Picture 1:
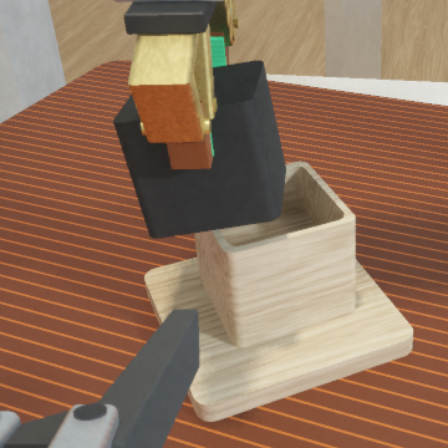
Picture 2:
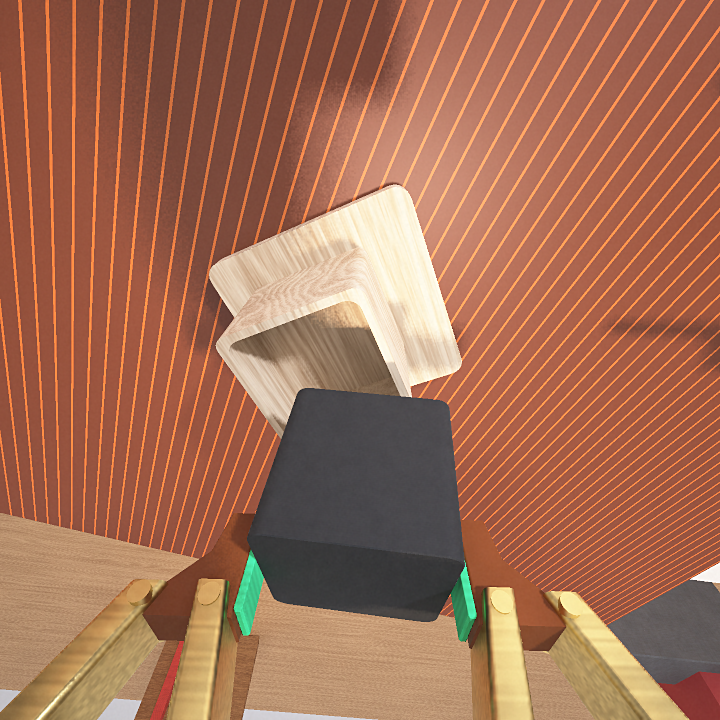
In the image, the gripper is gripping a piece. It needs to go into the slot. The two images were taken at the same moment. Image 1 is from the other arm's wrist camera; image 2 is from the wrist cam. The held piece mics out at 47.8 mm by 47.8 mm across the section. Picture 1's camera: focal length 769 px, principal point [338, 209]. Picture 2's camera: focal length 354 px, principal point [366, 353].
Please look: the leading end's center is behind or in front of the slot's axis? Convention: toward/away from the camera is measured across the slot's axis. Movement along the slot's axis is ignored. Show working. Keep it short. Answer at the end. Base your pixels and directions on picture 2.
Picture 2: leading end at [370, 440], slot at [319, 379]
Picture 1: leading end at [221, 200], slot at [269, 202]
Let g be the gap along the axis, d the offset away from picture 2's camera, and s the offset to the right in picture 2
s ≈ 19.8 mm
In picture 2 it looks 17.3 mm out along the axis: 0.59 g + 0.8 d - 0.1 s = 17.3
In picture 1 it looks 2.3 mm out along the axis: 0.85 g + 0.09 d - 0.52 s = 2.3
Solving: g = 13.3 mm, d = 14.3 mm
Answer: Behind
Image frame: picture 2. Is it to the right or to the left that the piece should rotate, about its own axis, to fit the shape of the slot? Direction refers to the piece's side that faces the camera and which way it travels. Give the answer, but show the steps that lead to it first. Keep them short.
Across its leading end, its midline runs from [302, 433] to [439, 447]
Matched to the slot, that would run from [310, 450] to [437, 429]
So it's rolled about 24° to the right
Answer: Left
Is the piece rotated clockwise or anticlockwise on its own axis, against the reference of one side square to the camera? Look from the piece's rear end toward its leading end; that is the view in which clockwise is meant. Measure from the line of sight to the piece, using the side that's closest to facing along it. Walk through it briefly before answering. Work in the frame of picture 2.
Across its leading end, its midline runs from [302, 433] to [439, 447]
Square to the camera, that would run from [302, 432] to [439, 449]
So it's rolled about 2° anticlockwise
Answer: Anticlockwise
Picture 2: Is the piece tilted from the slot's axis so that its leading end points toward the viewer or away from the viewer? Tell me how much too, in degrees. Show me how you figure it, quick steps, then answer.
Leading end at [370, 440]
30 mm back along its center line: [360, 528]
If it were straight, that would be at [370, 520]
The difference has a component of 10.1 px away from the viewer
At about 2.17 px/mm, that's 10.1 / 2.17 = 4.7 mm
Its rear end leans asin(4.7 / 30) = 9° that way, so its leading end points toward the viewer
Answer: Toward, 9°
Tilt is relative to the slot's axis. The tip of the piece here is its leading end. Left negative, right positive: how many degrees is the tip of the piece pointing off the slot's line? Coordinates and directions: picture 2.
4°
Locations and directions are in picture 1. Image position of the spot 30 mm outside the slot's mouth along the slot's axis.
[264, 136]
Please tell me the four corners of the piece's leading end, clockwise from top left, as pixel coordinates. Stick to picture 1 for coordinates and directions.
[171, 182], [287, 164], [280, 220], [147, 240]
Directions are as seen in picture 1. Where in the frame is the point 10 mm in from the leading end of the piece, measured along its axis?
[215, 176]
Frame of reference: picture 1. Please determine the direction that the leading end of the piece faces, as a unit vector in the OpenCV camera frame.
[0.16, 0.88, 0.45]
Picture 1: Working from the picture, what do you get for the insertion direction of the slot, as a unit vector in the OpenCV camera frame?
[0.01, 0.85, 0.53]
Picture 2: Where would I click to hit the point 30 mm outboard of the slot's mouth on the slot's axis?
[306, 441]
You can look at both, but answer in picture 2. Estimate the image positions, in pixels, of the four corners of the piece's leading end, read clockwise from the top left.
[295, 385], [452, 400], [429, 484], [308, 471]
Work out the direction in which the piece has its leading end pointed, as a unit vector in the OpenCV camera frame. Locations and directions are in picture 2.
[0.10, -0.64, 0.76]
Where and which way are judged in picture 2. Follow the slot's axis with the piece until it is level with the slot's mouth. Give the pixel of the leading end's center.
[370, 415]
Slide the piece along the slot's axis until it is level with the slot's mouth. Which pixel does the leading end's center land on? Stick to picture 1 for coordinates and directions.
[225, 229]
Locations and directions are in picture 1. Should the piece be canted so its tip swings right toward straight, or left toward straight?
Left
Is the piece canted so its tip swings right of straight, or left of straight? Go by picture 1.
Right
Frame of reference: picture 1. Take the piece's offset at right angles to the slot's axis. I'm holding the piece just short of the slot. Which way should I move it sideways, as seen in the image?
Right.
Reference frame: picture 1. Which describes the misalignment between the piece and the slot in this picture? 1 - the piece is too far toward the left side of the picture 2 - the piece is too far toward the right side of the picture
1
